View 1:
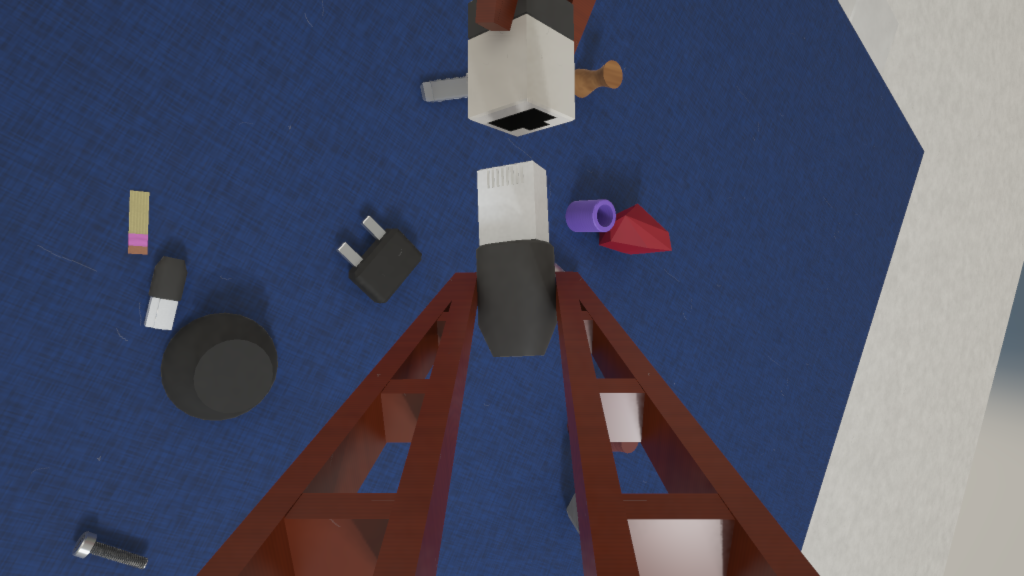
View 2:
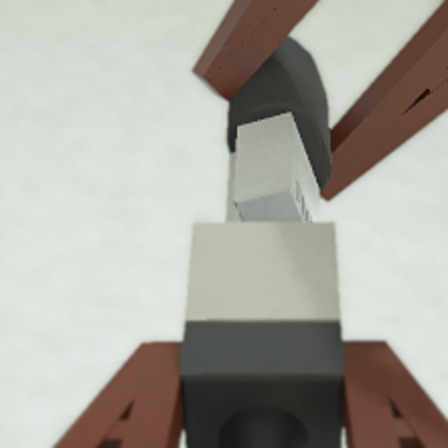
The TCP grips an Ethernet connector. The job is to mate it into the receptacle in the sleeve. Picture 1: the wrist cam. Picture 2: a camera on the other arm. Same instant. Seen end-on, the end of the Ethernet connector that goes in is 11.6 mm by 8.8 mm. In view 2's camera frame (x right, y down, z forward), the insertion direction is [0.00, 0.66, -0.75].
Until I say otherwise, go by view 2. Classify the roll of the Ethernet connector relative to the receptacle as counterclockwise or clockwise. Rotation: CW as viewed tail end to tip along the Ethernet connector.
Clockwise
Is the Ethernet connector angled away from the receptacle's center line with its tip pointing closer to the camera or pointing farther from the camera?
Farther
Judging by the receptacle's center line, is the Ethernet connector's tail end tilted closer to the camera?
Yes
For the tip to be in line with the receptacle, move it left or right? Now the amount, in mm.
Left, 1.5 mm
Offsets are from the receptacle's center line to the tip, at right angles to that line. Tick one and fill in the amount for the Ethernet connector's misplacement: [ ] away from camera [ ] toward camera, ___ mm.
Away from camera, 1.3 mm
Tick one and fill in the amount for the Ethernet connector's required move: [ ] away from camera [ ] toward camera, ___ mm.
Toward camera, 1.3 mm
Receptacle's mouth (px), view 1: (521, 120)
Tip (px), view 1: (511, 169)
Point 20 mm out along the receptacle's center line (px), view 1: (522, 221)
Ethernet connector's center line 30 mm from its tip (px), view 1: (517, 324)
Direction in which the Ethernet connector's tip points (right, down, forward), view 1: [-0.04, -0.99, 0.12]
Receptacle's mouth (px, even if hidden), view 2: (264, 279)
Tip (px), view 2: (278, 235)
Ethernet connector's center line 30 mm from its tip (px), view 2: (279, 90)
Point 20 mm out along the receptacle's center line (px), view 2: (265, 175)
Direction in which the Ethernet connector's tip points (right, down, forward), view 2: [0.00, 0.70, -0.72]
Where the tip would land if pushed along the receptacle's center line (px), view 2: (279, 289)
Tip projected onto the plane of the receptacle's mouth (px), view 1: (511, 120)
